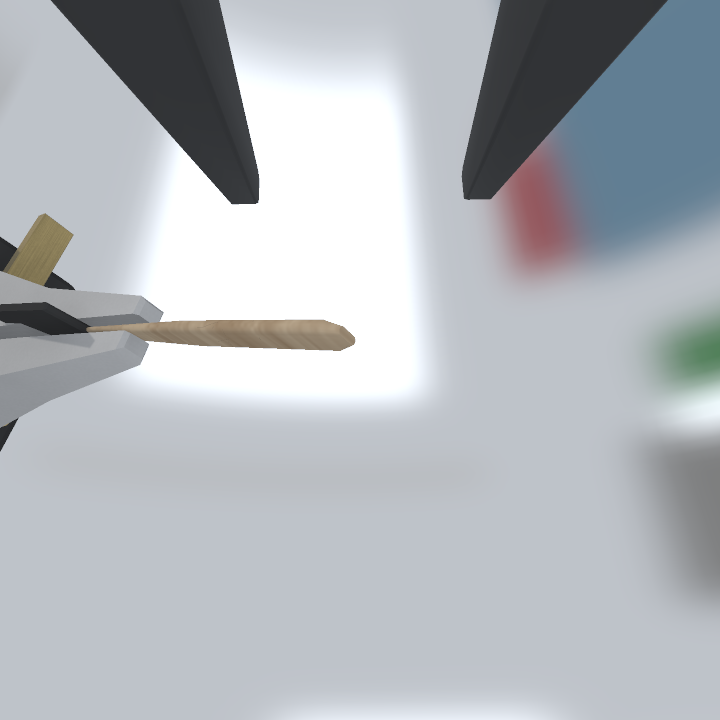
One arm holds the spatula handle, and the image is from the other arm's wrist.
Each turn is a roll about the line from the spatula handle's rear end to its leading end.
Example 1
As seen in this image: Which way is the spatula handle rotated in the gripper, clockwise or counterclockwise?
Counterclockwise

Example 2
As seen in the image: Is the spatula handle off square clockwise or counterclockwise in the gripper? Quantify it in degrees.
Counterclockwise, 4 deg
